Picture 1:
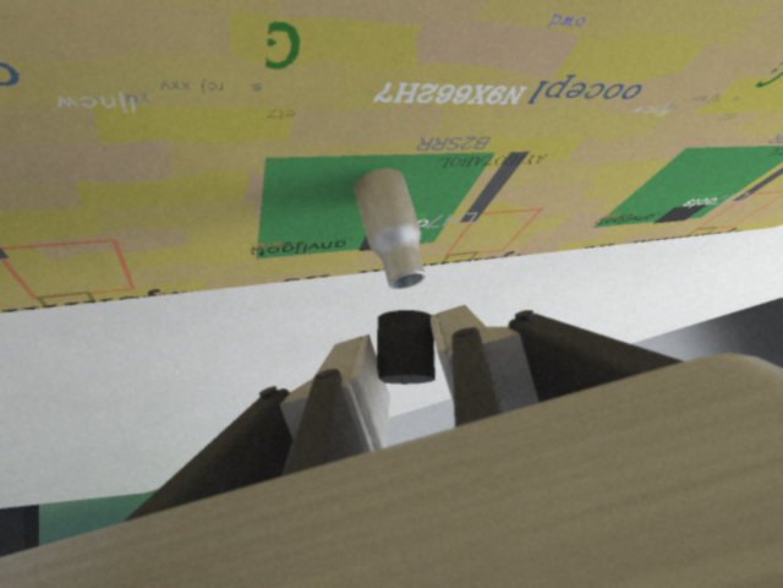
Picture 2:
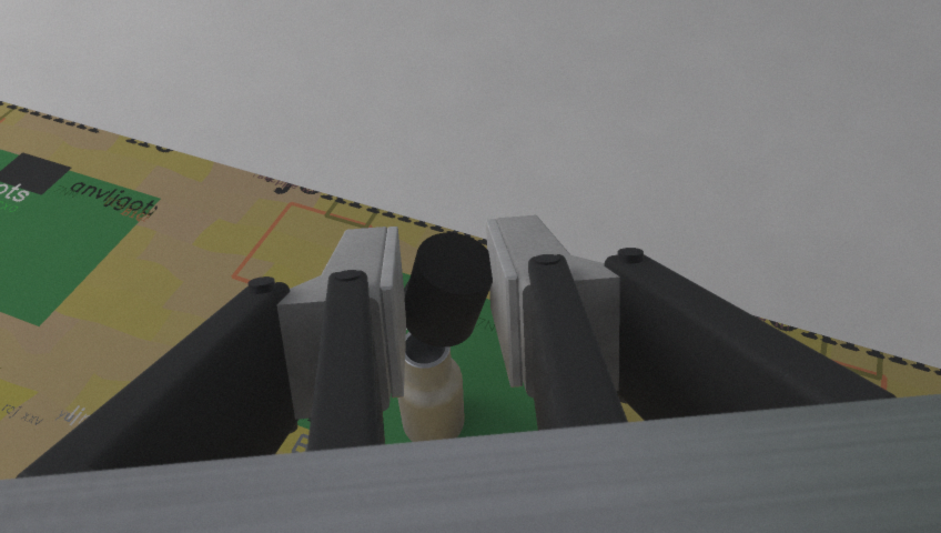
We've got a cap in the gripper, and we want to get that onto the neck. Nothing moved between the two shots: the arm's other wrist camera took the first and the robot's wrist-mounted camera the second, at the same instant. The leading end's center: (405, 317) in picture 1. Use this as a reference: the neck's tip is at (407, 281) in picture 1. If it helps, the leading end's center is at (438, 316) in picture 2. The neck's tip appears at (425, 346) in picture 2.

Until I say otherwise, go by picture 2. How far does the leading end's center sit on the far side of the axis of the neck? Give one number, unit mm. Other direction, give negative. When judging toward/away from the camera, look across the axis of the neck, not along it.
+0.2

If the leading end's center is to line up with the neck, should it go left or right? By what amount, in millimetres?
left, 4.0 mm
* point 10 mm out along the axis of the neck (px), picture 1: (415, 308)
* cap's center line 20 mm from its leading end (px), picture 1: (406, 379)
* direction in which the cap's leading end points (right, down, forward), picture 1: [-0.01, -0.95, 0.32]
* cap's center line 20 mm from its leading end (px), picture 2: (456, 262)
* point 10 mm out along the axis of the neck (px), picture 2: (422, 323)
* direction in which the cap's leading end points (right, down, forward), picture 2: [-0.23, 0.65, 0.72]
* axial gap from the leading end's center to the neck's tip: 11.7 mm
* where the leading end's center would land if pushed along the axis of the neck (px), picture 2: (440, 343)
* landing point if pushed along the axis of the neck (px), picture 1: (396, 285)
